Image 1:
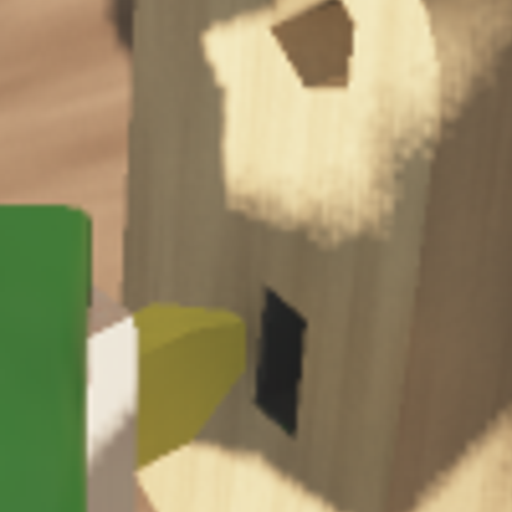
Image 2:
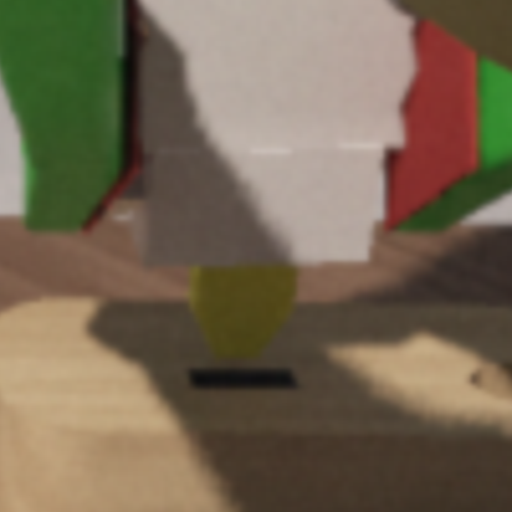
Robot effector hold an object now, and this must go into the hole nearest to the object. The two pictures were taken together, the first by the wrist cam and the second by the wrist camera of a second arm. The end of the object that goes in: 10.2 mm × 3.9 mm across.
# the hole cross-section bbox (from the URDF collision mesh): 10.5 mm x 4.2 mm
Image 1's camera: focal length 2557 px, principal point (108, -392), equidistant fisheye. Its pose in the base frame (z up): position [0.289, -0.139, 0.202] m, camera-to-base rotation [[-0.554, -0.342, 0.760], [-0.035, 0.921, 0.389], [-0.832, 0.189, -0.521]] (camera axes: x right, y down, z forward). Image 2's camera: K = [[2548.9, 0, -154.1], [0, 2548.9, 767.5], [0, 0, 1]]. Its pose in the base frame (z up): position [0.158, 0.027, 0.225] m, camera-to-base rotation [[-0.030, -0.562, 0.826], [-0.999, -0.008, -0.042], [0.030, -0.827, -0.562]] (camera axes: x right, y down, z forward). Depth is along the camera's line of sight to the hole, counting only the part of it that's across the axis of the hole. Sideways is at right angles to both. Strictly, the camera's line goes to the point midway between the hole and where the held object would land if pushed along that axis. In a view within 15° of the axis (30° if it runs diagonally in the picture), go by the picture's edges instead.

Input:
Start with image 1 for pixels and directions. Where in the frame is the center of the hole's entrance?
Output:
(279, 363)
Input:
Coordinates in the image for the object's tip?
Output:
(237, 340)
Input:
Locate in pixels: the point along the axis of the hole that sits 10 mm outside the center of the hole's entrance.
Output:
(161, 412)
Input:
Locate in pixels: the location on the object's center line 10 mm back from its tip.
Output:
(126, 397)
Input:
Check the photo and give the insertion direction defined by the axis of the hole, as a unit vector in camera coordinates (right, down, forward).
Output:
[0.83, -0.19, 0.52]
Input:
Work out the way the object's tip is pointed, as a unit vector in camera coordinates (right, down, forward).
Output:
[0.79, -0.24, 0.57]
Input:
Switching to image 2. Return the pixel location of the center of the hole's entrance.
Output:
(242, 378)
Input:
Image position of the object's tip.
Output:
(234, 355)
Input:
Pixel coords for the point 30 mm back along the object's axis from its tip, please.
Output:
(265, 79)
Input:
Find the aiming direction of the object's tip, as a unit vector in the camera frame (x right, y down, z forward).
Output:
[0.00, 0.78, 0.62]
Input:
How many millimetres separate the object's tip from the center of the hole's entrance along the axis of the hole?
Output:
0.8 mm
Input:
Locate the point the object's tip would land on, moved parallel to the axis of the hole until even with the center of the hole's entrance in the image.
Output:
(233, 362)
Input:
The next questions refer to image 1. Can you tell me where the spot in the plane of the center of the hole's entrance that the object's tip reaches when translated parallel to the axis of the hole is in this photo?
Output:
(246, 336)
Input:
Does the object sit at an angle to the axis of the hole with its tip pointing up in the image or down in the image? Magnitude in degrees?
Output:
Up, 4°
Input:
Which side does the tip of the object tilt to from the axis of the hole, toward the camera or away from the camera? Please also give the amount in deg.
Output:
Away, 2°
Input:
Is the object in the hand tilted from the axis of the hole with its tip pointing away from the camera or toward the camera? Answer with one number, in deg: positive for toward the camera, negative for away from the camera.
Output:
-2
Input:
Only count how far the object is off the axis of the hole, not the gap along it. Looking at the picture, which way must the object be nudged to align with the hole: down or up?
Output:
Down
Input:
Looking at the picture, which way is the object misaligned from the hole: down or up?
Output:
Up
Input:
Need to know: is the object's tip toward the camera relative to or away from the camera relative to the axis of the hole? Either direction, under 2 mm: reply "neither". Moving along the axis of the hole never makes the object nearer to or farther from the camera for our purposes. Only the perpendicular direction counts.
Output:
Away
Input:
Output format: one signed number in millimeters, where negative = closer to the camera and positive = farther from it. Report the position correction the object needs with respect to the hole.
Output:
-2.9
